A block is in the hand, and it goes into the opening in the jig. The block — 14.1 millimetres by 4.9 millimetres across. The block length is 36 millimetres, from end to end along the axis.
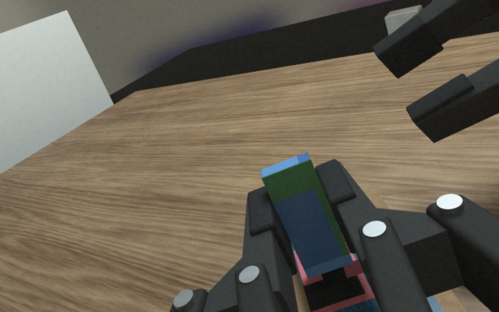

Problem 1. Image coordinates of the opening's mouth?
[346, 270]

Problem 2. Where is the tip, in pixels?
[329, 265]

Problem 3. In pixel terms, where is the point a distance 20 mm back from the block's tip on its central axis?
[305, 212]

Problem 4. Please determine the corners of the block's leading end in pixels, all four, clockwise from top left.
[305, 267], [349, 252], [354, 263], [308, 279]

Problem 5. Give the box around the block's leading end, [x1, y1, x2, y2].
[305, 252, 354, 279]

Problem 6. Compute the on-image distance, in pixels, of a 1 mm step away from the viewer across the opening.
2.6

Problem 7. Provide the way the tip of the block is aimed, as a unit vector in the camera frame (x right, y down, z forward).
[0.40, 0.87, 0.29]

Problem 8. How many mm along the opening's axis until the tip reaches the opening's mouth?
3 mm

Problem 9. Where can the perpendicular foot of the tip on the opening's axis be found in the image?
[343, 263]

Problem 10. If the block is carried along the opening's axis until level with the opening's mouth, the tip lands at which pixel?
[331, 273]

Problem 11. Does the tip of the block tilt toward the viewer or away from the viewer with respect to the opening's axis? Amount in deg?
Toward, 1°

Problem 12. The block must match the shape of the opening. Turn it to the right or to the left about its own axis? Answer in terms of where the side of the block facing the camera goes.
Right

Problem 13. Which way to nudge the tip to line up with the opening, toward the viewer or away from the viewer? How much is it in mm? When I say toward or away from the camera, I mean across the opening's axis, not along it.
Toward, 1 mm

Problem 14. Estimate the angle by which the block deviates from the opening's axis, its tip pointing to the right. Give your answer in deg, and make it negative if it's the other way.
3

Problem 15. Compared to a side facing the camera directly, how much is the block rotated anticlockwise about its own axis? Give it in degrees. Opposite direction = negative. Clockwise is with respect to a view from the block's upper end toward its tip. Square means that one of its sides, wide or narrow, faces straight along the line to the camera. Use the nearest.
-4

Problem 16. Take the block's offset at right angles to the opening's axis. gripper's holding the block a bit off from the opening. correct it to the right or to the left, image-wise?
to the right

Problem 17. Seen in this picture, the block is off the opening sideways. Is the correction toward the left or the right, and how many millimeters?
Toward the right, 4 mm
